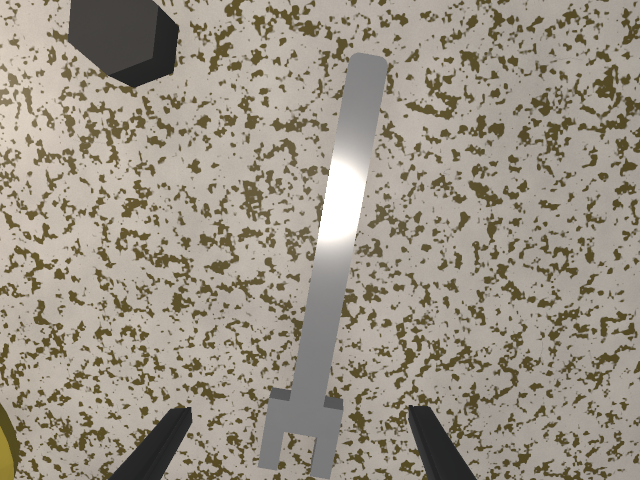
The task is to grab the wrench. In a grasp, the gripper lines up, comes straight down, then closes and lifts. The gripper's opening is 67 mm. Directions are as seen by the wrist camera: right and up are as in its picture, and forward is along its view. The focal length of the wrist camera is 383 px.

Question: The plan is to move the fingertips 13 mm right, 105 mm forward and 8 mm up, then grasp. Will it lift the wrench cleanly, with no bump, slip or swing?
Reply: No

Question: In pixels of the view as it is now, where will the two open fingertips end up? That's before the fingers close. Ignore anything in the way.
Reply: (273, 318) and (388, 317)

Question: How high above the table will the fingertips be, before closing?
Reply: 16 mm
